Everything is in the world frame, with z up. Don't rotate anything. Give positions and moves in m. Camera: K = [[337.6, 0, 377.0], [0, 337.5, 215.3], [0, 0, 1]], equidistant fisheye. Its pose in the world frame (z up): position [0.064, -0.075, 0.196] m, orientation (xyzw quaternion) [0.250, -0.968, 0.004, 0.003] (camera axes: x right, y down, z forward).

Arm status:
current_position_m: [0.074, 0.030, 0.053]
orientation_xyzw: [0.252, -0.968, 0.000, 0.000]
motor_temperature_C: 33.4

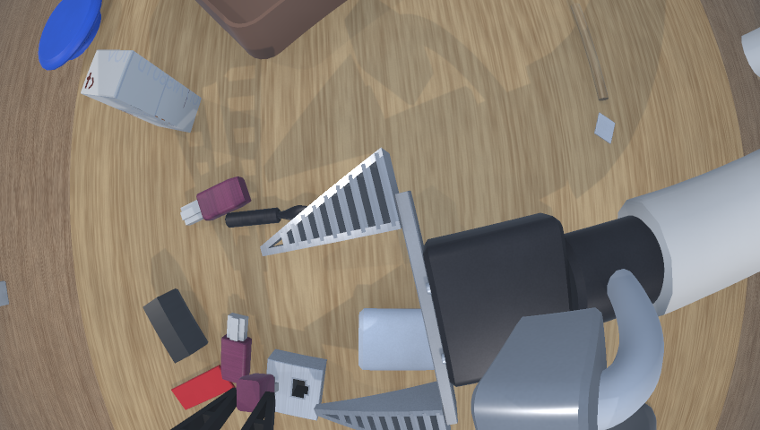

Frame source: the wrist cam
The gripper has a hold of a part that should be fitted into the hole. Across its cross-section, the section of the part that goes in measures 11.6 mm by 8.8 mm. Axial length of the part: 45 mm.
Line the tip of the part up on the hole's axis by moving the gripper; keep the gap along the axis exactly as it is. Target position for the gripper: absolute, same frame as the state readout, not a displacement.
[0.058, 0.024, 0.053]
